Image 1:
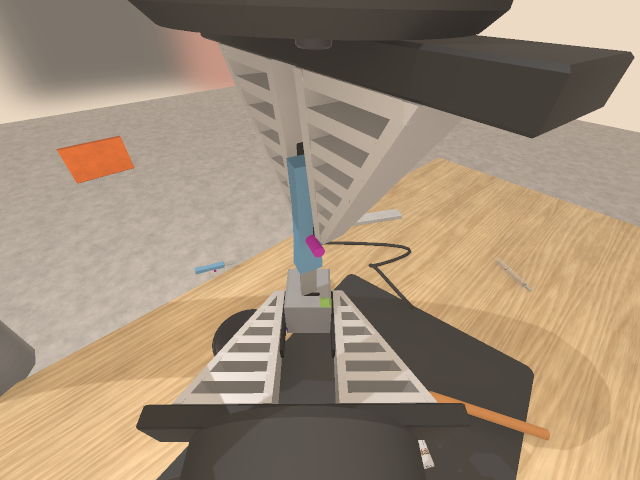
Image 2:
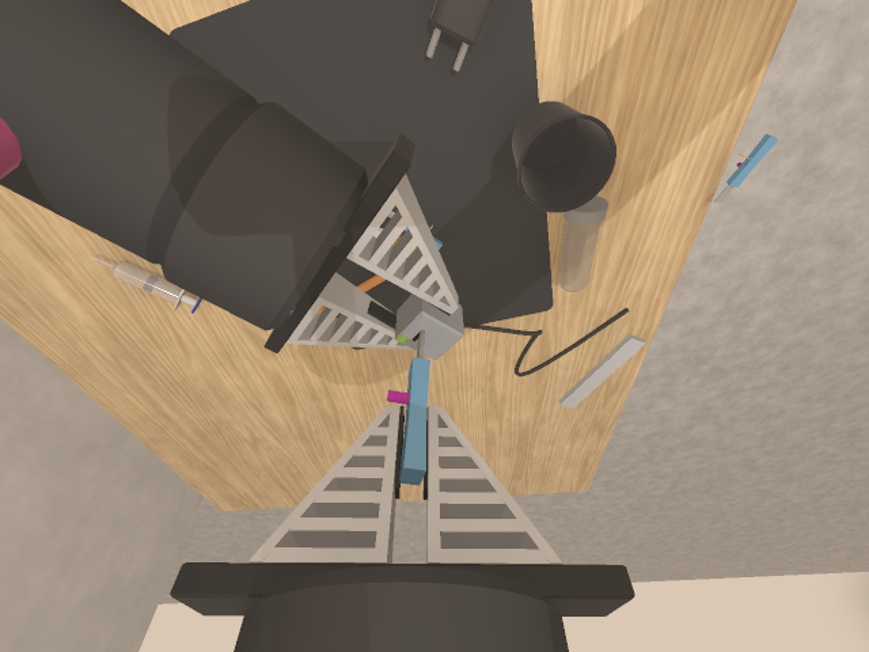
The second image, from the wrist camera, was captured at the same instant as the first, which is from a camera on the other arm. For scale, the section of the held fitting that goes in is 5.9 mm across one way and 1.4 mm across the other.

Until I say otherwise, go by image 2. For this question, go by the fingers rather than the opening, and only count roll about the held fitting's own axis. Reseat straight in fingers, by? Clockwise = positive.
-11°

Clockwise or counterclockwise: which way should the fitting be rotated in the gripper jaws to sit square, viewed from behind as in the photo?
Counterclockwise

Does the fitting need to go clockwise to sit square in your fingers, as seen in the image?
No

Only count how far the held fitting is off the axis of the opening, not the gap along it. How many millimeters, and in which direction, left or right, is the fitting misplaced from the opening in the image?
1 mm, right

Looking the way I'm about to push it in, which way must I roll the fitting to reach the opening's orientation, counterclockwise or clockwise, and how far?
Clockwise, 24°.

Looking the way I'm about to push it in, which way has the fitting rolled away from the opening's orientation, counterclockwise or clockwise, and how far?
Counterclockwise, 24°.

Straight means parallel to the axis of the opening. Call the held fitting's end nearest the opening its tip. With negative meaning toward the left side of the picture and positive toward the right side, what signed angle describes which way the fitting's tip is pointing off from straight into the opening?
+2°

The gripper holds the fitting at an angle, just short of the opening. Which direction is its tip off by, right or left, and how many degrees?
Right, 2 degrees

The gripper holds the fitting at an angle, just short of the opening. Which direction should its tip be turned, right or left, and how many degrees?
Left, 2 degrees
